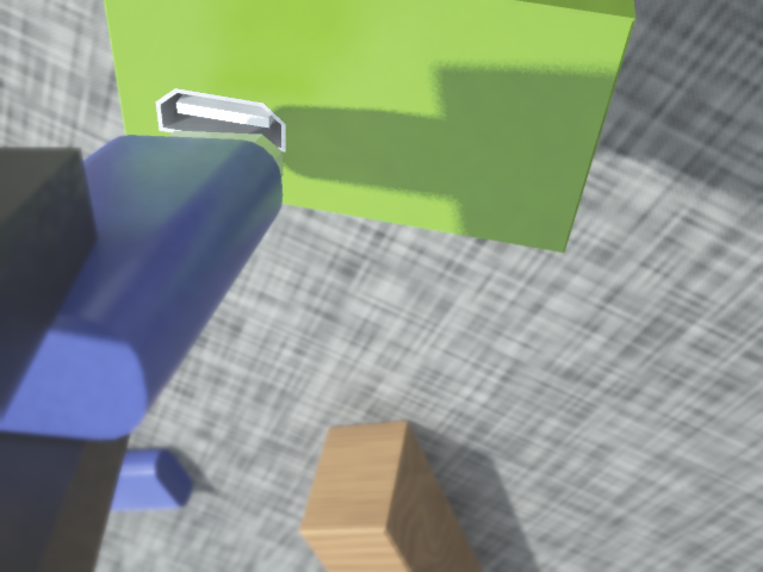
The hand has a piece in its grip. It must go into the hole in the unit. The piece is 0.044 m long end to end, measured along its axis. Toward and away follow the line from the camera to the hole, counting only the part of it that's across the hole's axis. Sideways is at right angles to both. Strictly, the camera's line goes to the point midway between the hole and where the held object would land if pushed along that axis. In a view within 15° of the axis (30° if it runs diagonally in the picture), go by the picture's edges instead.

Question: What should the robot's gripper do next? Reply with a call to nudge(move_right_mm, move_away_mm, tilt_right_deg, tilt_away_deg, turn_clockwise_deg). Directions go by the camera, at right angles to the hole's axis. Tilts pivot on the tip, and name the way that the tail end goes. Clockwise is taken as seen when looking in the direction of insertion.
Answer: nudge(-1.9, 1.8, 6, 13, 7)

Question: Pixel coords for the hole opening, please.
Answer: (220,118)

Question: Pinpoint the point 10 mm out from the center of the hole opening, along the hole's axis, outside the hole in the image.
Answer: (190,166)

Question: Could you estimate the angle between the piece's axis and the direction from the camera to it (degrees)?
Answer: 27 deg

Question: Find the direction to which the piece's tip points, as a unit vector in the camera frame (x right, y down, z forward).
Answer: [0.14, -0.47, 0.87]

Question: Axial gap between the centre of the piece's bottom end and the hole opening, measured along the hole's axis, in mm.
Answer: 7.4 mm

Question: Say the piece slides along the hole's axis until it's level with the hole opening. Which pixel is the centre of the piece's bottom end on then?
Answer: (241,116)

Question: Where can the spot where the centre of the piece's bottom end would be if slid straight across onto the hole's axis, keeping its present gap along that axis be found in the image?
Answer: (199,153)

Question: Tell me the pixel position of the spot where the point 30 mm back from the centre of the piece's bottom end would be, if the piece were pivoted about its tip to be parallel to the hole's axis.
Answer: (104,348)
